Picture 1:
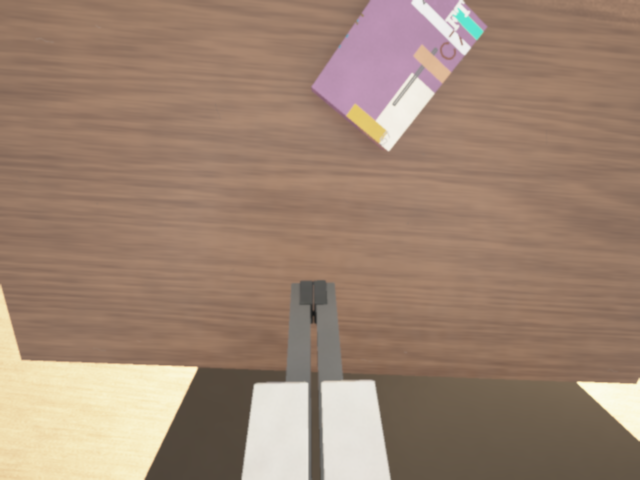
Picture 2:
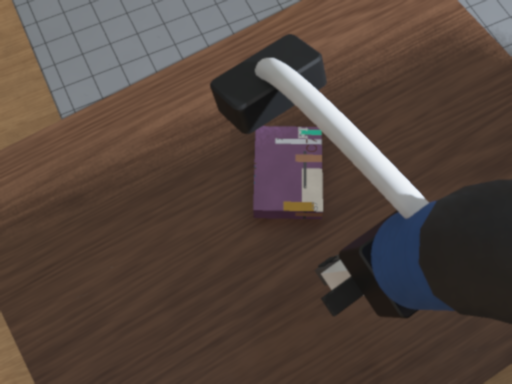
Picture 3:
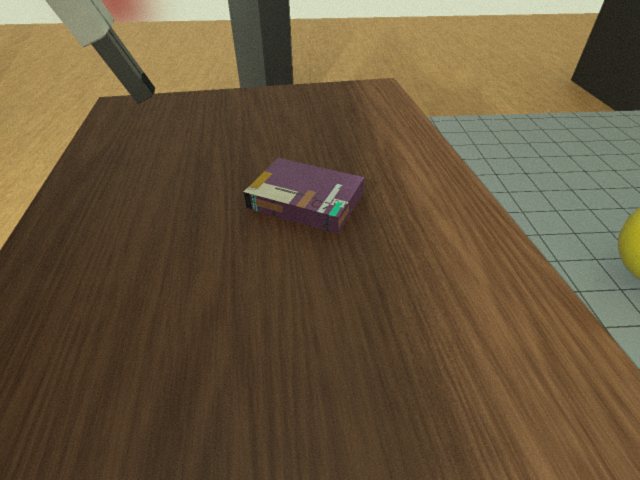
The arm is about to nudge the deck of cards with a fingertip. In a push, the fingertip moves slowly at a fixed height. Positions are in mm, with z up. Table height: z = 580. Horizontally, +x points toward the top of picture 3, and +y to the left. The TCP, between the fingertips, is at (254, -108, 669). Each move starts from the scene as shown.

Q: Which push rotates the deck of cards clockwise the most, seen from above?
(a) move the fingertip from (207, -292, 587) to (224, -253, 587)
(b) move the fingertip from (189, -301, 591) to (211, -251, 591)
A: (b)

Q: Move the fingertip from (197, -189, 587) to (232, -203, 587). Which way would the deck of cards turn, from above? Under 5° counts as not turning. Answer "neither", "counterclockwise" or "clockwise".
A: clockwise
